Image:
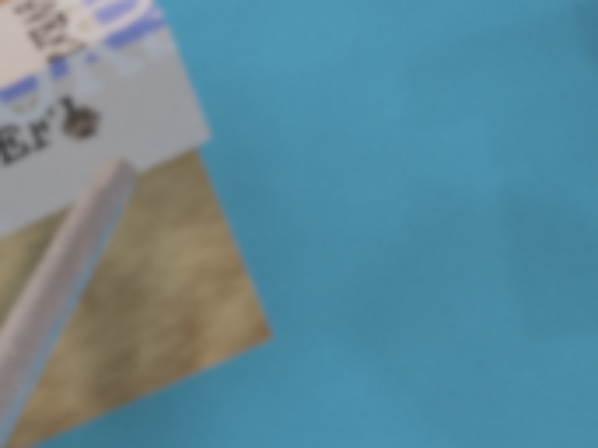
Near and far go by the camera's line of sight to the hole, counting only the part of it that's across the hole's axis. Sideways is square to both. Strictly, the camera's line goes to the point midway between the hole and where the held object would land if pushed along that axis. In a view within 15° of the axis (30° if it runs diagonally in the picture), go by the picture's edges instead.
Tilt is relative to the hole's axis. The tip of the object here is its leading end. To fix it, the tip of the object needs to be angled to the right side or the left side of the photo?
It needs to be angled to the left side.

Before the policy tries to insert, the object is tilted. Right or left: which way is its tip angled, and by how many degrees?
Right, 23 degrees

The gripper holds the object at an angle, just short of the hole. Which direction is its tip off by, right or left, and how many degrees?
Right, 23 degrees

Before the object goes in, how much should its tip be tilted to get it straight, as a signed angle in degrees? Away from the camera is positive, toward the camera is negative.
-20°

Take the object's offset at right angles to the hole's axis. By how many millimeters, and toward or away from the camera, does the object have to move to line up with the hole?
3.1 mm away from the camera.

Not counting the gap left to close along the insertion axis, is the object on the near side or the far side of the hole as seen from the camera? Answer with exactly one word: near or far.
near

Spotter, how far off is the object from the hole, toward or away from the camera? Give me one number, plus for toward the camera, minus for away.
+3.1 mm
